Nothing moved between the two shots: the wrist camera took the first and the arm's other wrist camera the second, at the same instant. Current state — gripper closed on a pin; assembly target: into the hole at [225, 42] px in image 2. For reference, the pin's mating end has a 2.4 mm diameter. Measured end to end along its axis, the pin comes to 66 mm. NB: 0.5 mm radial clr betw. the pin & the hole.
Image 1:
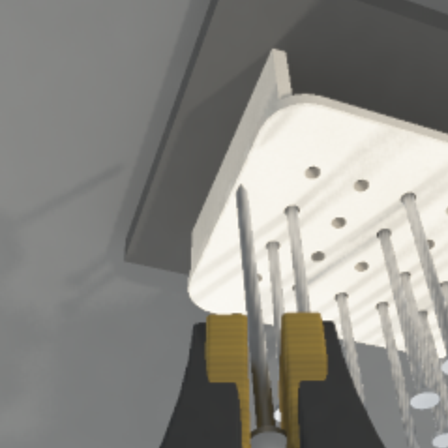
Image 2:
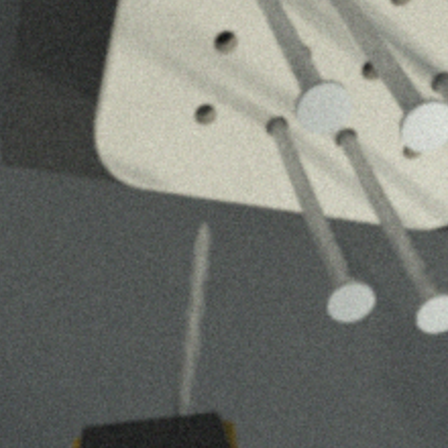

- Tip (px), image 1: (240, 184)
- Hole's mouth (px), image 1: (361, 185)
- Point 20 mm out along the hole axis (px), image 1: (377, 254)
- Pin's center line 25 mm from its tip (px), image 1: (248, 256)
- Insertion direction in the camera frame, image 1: [-0.05, -0.71, 0.71]
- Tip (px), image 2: (204, 223)
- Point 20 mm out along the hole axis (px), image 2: (250, 106)
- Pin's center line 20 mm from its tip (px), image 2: (195, 304)
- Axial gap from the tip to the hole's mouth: 5.8 mm
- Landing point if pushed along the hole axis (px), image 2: (199, 203)
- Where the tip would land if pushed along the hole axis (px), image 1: (239, 165)
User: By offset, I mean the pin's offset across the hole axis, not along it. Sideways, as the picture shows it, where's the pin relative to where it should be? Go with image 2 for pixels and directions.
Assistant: Too far left
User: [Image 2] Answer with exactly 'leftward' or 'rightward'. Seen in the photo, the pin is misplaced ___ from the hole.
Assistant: leftward
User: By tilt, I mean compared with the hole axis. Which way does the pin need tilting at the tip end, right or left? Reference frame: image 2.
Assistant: Left
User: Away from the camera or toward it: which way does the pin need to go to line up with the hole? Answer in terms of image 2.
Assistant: toward
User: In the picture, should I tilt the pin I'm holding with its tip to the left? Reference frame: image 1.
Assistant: No
